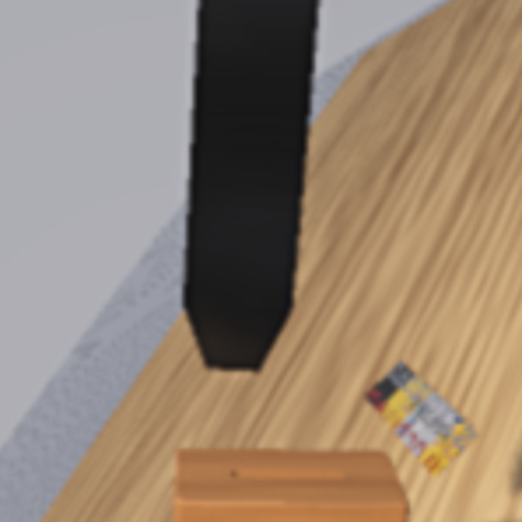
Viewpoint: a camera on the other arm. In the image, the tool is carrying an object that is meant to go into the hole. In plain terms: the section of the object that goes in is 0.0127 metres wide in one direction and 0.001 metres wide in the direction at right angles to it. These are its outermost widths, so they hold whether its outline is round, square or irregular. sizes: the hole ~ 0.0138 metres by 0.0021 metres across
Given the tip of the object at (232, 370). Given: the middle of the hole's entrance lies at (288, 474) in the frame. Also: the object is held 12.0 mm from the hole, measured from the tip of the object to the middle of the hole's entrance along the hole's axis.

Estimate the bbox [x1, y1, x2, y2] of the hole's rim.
[230, 469, 346, 478]

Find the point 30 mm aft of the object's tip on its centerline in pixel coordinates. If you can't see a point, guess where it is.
(251, 114)

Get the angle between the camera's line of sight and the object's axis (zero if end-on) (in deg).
66 degrees

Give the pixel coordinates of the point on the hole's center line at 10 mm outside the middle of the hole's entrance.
(293, 395)

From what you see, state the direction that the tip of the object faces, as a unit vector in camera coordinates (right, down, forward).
[-0.05, 0.88, 0.48]

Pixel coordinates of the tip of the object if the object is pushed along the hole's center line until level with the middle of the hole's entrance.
(229, 463)

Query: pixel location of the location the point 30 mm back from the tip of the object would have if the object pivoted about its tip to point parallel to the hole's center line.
(240, 112)

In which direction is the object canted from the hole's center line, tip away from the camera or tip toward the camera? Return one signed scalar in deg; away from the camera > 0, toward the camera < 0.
+5

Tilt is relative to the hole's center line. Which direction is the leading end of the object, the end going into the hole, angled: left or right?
left

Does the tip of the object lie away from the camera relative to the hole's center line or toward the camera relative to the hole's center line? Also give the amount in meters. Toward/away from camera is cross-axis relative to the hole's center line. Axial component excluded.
Away, 0.0021 m

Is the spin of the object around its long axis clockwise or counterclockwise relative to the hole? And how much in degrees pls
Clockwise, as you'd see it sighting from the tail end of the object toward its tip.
0 degrees

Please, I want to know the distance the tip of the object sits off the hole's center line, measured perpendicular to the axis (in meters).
0.0075 m
